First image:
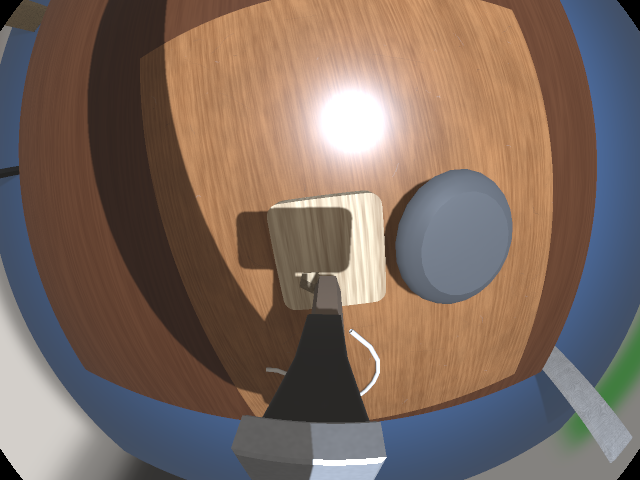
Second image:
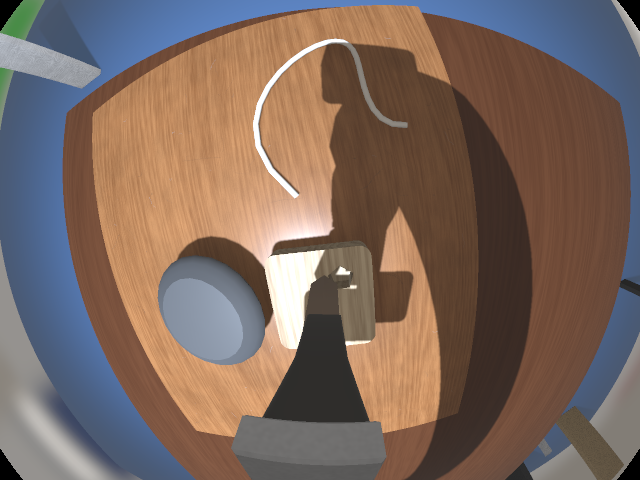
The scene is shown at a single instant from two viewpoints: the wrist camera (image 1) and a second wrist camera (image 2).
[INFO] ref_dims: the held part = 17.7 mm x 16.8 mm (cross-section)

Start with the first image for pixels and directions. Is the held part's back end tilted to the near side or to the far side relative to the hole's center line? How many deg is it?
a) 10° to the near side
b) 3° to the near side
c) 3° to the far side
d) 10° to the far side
b
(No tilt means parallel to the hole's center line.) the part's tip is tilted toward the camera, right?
no
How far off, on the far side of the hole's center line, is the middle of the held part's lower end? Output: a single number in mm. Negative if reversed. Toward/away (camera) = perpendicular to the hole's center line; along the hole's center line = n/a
-3.6
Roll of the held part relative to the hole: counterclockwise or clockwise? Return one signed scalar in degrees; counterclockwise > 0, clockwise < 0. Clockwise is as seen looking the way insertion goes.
-7
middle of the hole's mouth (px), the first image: (311, 282)
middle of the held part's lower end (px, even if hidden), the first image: (327, 285)
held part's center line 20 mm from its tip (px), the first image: (327, 299)
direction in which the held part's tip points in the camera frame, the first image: [0.04, -0.24, 0.97]
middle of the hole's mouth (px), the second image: (340, 278)
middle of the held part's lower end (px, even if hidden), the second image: (324, 287)
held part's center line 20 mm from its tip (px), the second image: (323, 301)
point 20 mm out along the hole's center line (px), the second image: (342, 289)
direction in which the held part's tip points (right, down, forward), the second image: [0.04, -0.24, 0.97]
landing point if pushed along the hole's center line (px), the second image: (324, 282)
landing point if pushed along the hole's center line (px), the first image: (327, 279)
